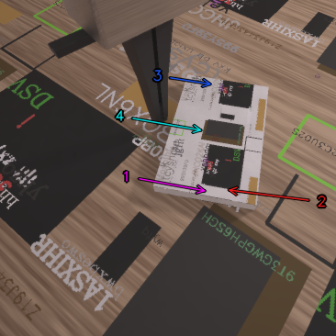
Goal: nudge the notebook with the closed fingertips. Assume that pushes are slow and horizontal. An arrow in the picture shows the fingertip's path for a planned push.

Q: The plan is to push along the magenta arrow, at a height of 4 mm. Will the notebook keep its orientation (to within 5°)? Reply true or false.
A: false
